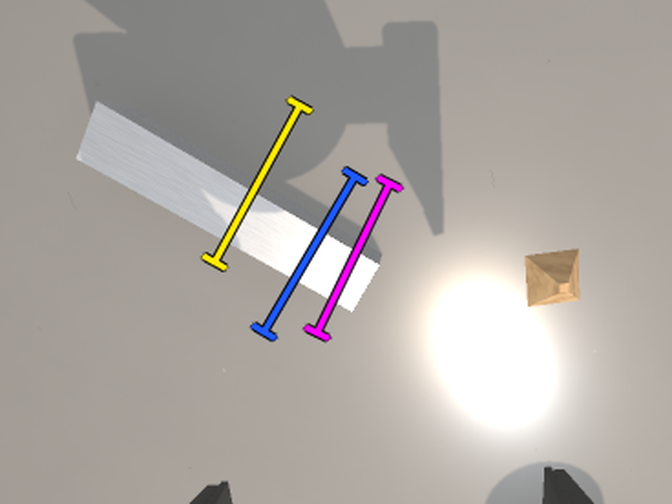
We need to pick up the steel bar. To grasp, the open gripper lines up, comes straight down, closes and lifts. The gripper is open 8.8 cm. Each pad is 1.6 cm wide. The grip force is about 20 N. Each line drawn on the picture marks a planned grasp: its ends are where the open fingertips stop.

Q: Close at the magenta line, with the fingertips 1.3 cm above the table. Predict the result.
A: It swings in the fingers, since they grip too far from its center of mass.
